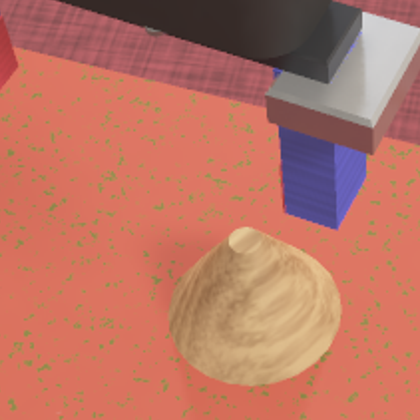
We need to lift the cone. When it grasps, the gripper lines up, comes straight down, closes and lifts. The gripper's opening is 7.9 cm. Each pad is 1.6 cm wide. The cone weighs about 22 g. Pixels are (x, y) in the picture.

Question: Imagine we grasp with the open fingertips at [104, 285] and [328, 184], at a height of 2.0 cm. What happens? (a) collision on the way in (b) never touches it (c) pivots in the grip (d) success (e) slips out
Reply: e
